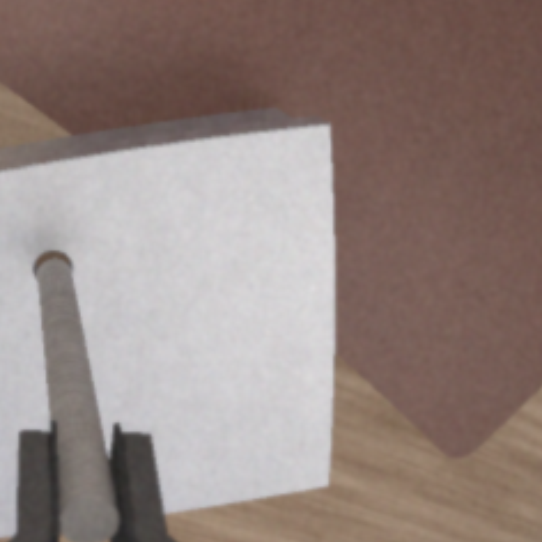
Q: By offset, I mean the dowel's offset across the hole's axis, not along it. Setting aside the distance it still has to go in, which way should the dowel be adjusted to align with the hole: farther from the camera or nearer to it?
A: Farther
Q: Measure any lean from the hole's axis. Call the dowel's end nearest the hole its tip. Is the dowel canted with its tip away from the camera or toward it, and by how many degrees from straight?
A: Tip away from the camera, 2°
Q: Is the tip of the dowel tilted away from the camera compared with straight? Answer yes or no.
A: yes
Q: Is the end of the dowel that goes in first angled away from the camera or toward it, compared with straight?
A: away
